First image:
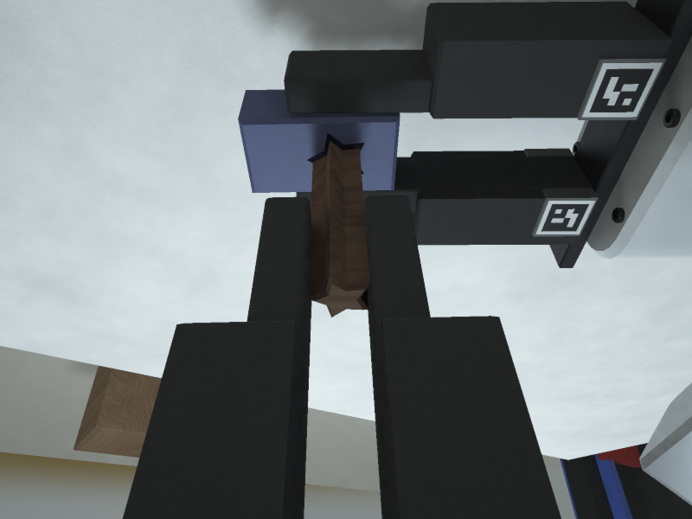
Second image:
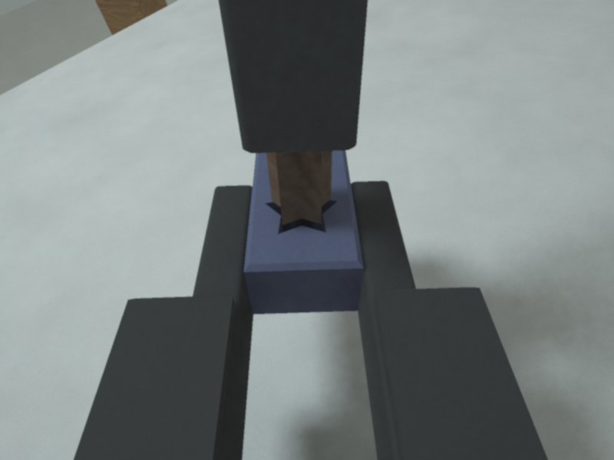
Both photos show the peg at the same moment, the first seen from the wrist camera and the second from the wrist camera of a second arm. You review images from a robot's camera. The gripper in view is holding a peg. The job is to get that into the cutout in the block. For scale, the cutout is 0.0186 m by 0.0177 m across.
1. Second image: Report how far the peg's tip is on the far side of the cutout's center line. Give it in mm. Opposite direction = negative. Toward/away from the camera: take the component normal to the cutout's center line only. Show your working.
The second image: tip at [301, 208], cutout at [301, 210]
The first image: tip at [338, 160], cutout at [338, 159]
Let g be the gap along the axis, d the offset away from the second image's camera, and s the offset to the right in the second image
s ≈ 0.0 mm
In the second image it looks 0.4 mm out along the axis: 0.72 g + 0.69 d = 0.4
In the first image it looks 0.0 mm across the axis (right is positive): -1.0 d - 0.02 s = 0.0
Solving: g = 0.6 mm, d = 0.0 mm
Final answer: 0.0

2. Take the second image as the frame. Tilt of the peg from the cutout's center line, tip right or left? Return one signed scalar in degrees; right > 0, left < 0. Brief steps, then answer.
Tip at [301, 208]
10 mm back along its center line: [300, 177]
If it were straight, that would be at [300, 177]
The difference has a component of 0.0 px right
At about 4.35 px/mm, that's 0.0 / 4.35 = 0.0 mm
Its tail end leans asin(0.0 / 10) = 0° that way
Final answer: 0

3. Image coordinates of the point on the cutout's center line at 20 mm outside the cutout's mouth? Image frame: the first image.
[339, 201]

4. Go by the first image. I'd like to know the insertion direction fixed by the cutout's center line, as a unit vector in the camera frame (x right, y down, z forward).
[-0.02, -0.73, 0.69]

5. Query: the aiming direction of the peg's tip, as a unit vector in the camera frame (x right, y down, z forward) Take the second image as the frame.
[0.02, 0.69, 0.73]

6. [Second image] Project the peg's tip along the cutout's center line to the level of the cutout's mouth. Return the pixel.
[301, 210]

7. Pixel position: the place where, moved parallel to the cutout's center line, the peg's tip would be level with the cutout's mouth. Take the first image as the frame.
[338, 159]
